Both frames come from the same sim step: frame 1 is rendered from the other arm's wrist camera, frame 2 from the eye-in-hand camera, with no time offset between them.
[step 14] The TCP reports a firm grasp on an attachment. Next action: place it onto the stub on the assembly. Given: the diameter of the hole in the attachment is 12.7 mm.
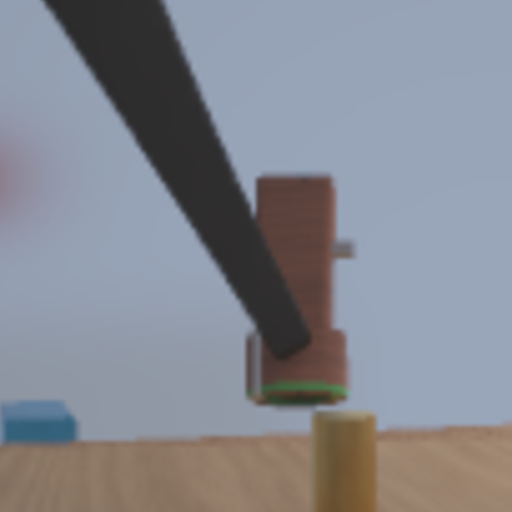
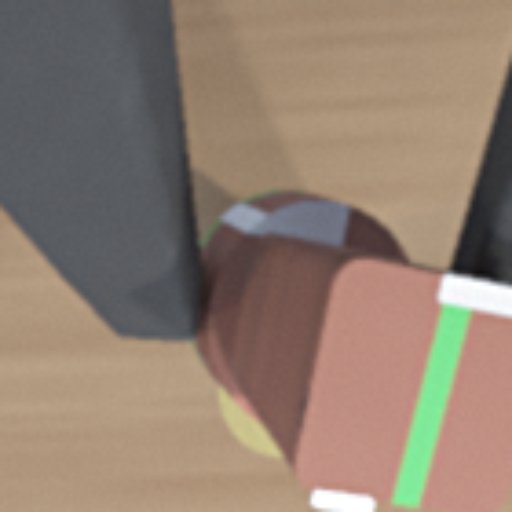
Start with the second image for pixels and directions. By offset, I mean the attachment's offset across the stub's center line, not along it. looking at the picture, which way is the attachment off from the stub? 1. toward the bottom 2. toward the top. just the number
2
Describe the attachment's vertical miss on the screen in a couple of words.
Too far up
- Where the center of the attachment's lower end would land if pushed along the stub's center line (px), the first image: x=297, y=414
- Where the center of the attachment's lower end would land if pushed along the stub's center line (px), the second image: x=284, y=299
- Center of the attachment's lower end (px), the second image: x=283, y=302
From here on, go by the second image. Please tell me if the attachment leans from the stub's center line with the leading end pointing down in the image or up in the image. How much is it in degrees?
Up, 1 deg
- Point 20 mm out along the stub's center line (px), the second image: x=270, y=443
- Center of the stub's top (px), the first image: x=344, y=413
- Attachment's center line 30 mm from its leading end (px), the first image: x=297, y=237
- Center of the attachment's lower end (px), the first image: x=297, y=399
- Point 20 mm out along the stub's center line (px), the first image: x=344, y=301
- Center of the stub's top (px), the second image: x=280, y=394
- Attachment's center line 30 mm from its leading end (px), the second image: x=382, y=367
